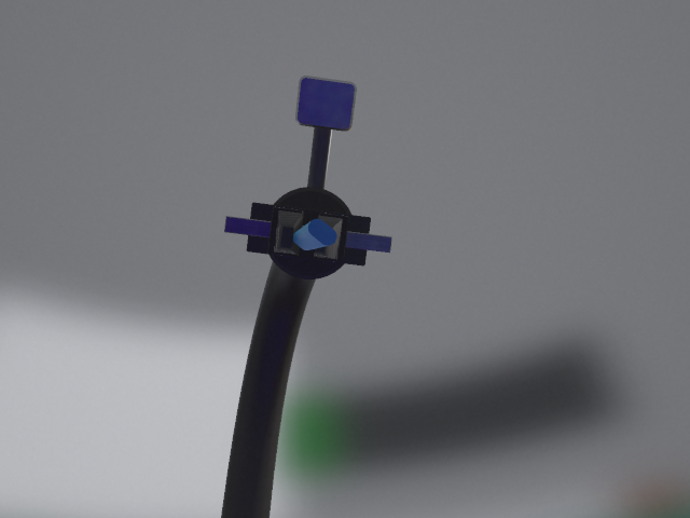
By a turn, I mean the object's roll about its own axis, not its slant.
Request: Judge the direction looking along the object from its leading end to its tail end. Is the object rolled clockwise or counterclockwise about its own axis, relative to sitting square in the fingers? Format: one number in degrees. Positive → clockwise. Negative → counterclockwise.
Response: 31
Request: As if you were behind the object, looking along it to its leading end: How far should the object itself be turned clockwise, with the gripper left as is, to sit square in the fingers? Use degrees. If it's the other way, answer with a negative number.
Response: 31
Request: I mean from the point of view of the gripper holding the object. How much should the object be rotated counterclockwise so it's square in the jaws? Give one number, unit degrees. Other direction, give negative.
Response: -31
